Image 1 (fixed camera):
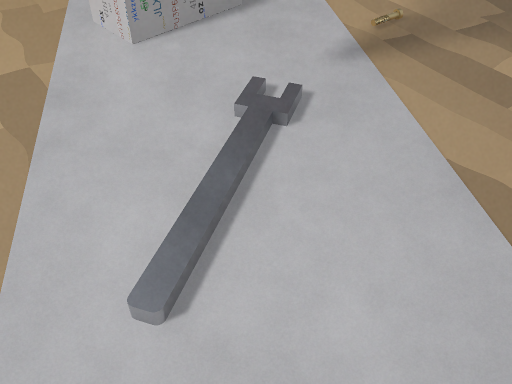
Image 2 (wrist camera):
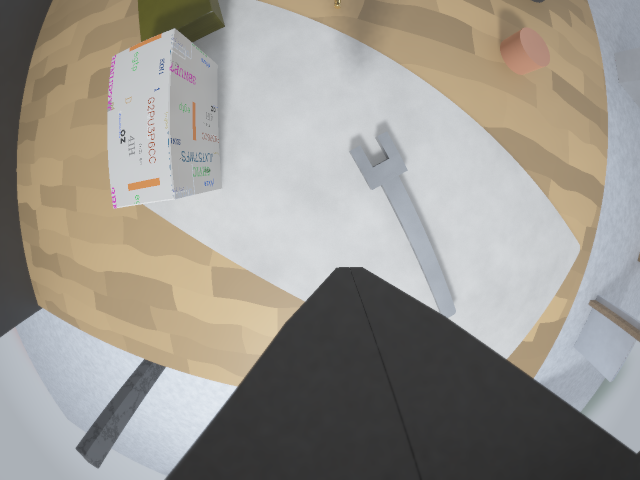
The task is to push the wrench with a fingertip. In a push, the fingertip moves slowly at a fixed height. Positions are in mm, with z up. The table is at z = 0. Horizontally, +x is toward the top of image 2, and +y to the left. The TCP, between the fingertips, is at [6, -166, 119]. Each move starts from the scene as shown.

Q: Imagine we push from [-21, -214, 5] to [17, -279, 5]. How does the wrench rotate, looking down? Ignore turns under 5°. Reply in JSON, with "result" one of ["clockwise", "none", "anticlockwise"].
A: {"result": "anticlockwise"}

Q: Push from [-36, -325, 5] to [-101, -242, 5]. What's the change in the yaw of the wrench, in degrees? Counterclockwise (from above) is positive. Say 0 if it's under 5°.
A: -26

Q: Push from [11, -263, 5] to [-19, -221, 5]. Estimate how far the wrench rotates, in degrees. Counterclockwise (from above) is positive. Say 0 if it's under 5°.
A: -25

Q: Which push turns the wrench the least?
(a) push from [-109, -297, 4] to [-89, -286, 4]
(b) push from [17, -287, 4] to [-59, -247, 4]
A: (a)

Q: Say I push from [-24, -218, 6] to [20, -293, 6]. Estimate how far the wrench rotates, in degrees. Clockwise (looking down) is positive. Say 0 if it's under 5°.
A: -41

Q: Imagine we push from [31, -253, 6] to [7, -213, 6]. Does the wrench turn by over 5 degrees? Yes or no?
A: Yes

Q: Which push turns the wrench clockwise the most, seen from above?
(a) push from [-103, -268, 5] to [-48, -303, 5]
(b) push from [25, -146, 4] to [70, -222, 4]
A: (b)

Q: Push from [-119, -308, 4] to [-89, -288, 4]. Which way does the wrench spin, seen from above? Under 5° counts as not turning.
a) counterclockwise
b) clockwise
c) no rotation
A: c

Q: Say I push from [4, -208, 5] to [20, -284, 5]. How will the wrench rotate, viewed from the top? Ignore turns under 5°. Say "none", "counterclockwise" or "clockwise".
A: clockwise

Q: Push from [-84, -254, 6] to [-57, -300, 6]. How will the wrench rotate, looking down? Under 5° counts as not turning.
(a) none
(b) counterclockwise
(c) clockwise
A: b

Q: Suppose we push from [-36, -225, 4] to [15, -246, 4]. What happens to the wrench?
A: It slides, and turns counterclockwise by about 10° (seen from above).
